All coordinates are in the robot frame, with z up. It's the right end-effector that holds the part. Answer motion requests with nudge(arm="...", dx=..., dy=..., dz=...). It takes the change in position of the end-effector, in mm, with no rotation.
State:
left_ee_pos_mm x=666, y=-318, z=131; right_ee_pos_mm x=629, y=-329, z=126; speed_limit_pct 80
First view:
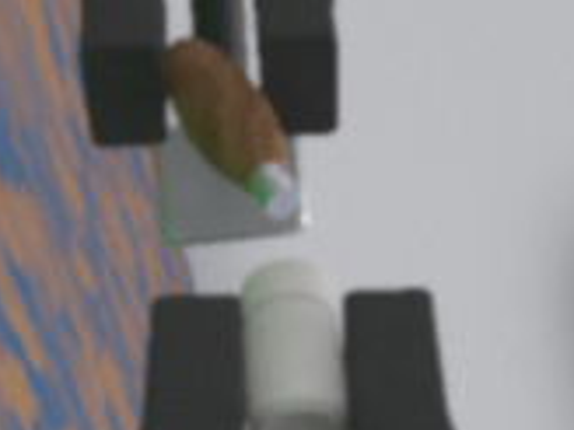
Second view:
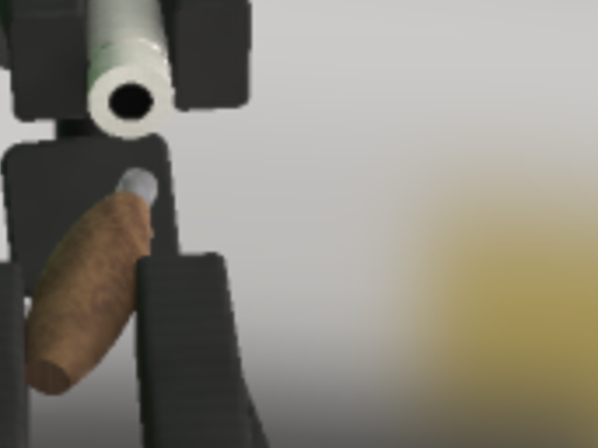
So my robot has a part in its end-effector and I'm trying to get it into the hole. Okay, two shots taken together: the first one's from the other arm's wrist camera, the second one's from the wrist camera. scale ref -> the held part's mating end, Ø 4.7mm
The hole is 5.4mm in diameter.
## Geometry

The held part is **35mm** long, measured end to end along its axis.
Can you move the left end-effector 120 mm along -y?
nudge(arm="left", dx=0, dy=-120, dz=0)
